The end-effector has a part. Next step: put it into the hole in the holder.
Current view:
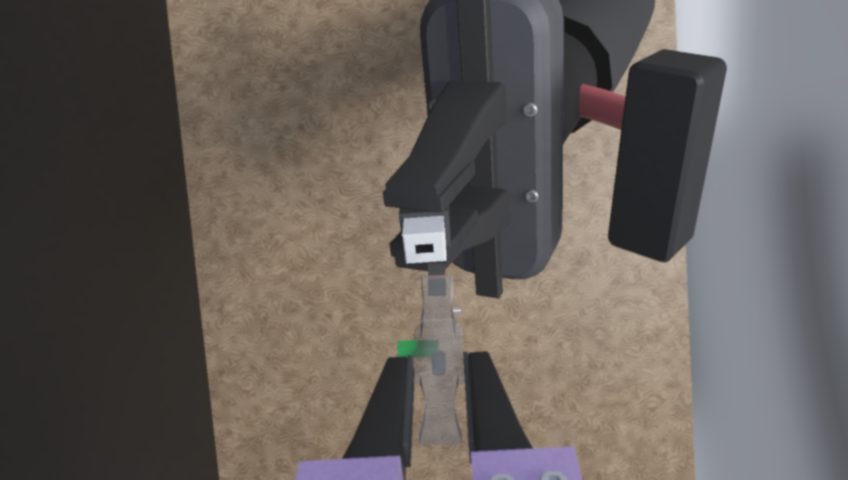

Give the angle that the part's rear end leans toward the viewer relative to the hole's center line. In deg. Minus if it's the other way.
0

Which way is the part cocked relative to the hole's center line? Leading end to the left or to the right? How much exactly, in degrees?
1° left

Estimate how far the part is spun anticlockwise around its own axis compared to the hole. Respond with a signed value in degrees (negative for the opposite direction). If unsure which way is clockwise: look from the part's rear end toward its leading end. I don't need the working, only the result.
-4

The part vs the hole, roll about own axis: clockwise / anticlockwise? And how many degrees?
4° clockwise

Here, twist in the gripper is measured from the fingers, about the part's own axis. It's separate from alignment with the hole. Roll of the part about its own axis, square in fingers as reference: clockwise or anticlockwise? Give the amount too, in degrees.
4° clockwise

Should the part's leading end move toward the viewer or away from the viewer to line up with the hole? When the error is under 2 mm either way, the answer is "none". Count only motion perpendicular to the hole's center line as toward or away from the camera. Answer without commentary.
none

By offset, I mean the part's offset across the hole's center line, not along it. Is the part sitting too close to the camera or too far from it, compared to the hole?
Too close

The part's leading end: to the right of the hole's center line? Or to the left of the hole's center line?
right

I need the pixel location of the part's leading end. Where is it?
(436, 266)

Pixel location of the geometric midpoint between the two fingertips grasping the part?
(438, 363)

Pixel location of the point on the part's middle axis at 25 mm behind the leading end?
(437, 319)

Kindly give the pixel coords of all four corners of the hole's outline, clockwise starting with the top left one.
(414, 244), (433, 243), (434, 252), (415, 253)

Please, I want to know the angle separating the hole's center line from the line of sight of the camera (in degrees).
29

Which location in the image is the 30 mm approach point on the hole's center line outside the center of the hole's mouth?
(422, 307)

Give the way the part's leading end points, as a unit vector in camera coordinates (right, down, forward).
[0.00, -0.47, 0.88]

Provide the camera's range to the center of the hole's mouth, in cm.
19.5 cm

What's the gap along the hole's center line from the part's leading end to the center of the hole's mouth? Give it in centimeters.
1.20 cm

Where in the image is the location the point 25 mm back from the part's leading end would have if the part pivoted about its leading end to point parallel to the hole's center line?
(436, 319)

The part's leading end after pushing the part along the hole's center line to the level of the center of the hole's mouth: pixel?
(436, 245)

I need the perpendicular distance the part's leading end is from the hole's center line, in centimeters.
0.36
